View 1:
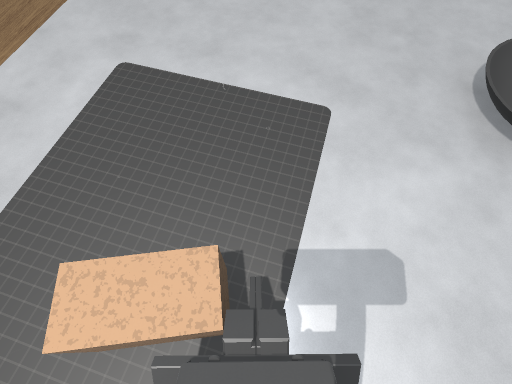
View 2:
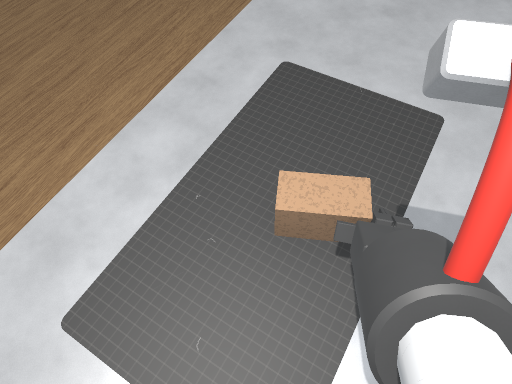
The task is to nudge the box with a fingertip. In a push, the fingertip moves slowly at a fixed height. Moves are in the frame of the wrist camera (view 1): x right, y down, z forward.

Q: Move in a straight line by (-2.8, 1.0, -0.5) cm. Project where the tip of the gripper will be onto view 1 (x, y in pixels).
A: (208, 313)

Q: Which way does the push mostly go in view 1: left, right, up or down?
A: left

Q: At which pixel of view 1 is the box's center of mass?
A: (154, 302)

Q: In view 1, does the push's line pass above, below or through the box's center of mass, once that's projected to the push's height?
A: Below it

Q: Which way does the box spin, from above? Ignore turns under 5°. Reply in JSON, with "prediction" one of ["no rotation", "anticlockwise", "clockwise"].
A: {"prediction": "clockwise"}
